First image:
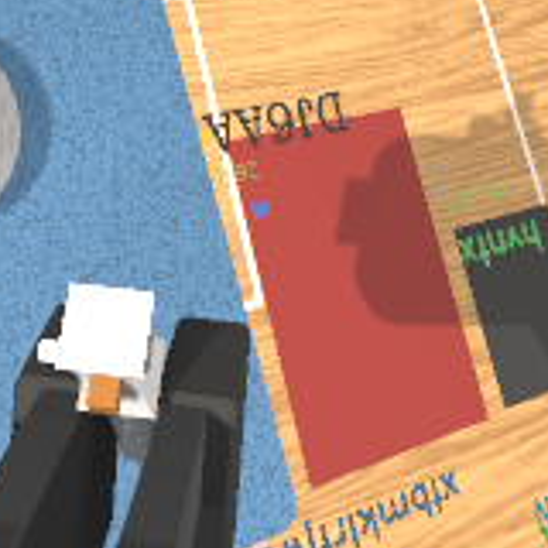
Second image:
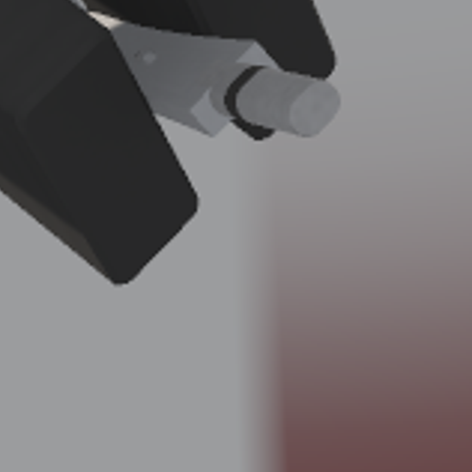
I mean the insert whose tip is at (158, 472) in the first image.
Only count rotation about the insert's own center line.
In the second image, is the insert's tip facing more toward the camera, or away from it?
Toward

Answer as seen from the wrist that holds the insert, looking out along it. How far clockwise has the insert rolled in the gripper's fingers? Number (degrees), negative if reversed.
0
